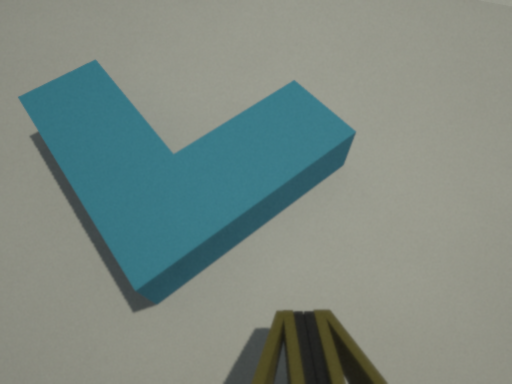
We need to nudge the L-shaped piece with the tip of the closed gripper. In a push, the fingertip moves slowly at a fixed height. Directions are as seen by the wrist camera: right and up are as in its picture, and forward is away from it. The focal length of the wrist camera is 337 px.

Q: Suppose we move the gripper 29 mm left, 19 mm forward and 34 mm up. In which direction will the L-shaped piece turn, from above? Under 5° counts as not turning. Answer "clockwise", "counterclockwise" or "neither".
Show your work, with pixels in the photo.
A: The push goes from (302, 320) to (199, 185).
In the photo, it goes mostly up.
The center of mass is at (176, 165). Projected to the push's height, it's at (172, 157).
The push's line passes through the center of mass.
Pushing up, through the center of mass, slides it with almost no turn.
Answer: neither

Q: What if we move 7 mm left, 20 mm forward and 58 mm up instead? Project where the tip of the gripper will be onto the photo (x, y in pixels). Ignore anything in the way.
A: (272, 109)

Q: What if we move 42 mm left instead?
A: (136, 320)

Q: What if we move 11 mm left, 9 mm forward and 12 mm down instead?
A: (259, 350)
